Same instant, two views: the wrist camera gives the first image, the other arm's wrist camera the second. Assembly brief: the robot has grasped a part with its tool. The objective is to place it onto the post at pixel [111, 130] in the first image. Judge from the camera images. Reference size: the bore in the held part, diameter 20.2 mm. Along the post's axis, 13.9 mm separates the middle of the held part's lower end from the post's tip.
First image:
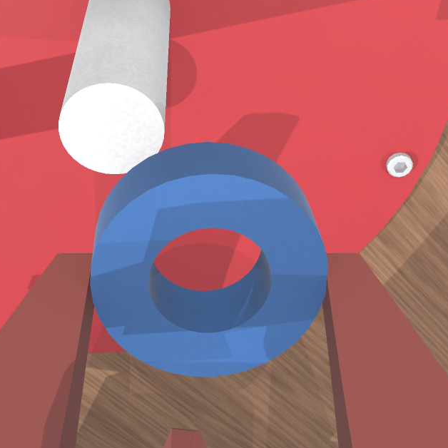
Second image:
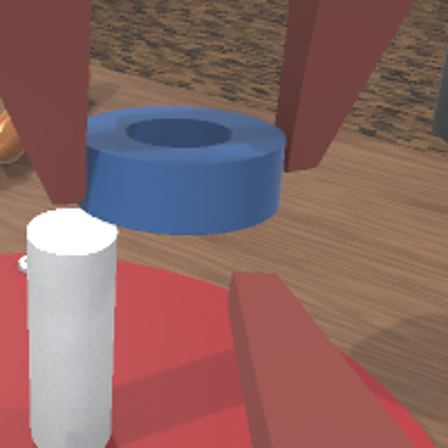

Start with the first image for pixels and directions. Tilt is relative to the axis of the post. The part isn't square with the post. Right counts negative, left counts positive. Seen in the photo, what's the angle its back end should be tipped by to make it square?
2°
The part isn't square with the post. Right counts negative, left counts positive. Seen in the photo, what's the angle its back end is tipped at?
-2°
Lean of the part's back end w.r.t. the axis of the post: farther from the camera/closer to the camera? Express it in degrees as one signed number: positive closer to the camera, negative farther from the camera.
9
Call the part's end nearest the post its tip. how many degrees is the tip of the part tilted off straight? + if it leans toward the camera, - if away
-9°
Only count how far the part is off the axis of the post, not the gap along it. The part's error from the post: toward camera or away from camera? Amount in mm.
Away from camera, 13.7 mm.
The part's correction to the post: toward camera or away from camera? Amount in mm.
Toward camera, 13.7 mm.
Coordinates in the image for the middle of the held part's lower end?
(205, 242)
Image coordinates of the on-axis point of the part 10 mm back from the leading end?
(209, 272)
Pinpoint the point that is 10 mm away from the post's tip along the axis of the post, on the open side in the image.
(107, 160)
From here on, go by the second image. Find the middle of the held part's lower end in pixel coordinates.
(175, 197)
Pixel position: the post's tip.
(71, 230)
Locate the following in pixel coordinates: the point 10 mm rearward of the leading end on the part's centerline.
(177, 147)
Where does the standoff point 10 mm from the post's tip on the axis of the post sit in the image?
(72, 188)
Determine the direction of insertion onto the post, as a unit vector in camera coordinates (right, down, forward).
[0.01, 0.86, 0.51]
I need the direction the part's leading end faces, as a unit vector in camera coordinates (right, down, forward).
[0.00, 0.93, 0.36]
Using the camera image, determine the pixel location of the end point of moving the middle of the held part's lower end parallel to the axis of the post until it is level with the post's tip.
(171, 259)
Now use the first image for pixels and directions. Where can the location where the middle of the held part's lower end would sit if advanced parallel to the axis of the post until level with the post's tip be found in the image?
(204, 197)
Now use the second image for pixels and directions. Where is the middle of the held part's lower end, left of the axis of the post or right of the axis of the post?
right
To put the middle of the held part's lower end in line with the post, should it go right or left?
left
